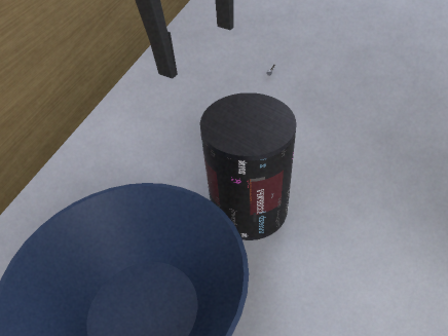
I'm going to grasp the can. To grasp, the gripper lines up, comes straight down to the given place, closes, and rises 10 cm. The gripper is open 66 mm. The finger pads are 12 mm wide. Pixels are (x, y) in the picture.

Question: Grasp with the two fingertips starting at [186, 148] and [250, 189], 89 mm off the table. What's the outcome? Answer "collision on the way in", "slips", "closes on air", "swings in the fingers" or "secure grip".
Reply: slips
